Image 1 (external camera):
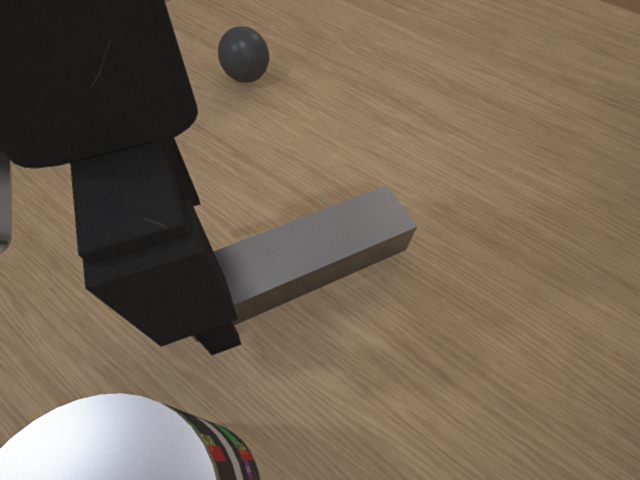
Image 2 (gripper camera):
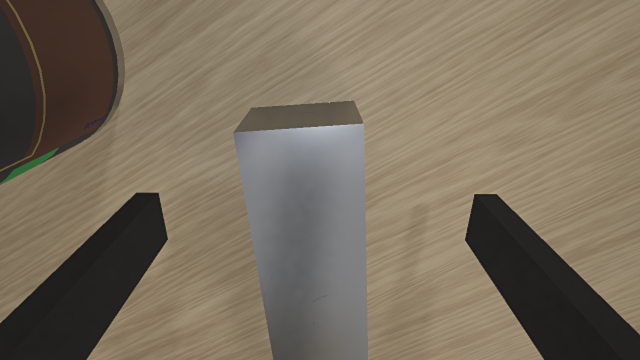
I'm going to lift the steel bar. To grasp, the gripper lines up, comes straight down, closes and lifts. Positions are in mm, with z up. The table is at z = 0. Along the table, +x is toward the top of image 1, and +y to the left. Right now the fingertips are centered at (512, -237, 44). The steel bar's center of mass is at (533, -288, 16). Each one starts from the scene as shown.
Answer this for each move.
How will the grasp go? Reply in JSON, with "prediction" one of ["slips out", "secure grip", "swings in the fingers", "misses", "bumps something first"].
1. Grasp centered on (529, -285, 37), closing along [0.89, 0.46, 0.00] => {"prediction": "misses"}
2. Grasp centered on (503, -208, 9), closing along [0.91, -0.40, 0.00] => {"prediction": "slips out"}
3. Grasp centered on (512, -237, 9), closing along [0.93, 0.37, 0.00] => {"prediction": "swings in the fingers"}
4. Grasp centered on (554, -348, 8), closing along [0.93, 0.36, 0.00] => {"prediction": "swings in the fingers"}
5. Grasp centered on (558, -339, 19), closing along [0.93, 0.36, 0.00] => {"prediction": "swings in the fingers"}
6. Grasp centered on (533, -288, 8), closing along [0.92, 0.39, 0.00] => {"prediction": "secure grip"}
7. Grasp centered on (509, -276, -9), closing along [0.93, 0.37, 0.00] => {"prediction": "bumps something first"}
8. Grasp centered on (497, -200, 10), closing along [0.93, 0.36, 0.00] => {"prediction": "misses"}
